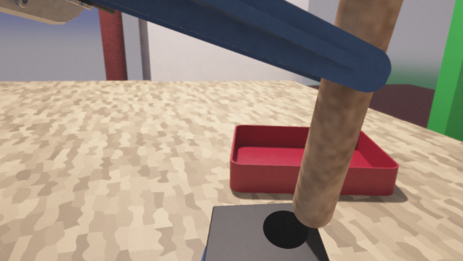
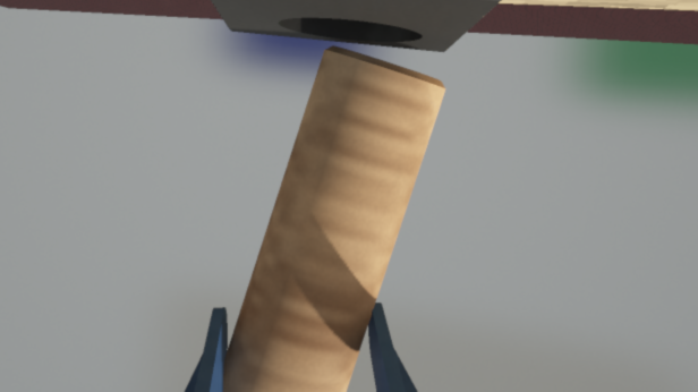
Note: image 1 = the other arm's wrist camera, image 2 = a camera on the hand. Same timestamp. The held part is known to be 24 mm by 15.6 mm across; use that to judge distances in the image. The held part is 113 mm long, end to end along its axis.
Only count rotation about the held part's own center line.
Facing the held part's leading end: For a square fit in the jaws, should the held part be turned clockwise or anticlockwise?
clockwise
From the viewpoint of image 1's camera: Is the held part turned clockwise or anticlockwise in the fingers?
clockwise
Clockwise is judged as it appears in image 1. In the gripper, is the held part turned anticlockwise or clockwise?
clockwise
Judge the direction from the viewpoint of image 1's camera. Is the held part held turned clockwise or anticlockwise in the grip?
clockwise
